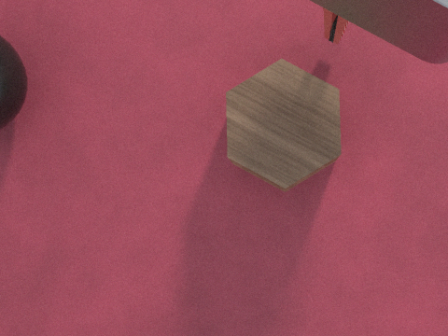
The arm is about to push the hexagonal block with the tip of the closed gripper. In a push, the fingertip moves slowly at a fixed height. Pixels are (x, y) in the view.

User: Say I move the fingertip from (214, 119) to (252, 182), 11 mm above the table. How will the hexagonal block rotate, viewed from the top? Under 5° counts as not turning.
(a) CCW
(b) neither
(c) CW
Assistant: a
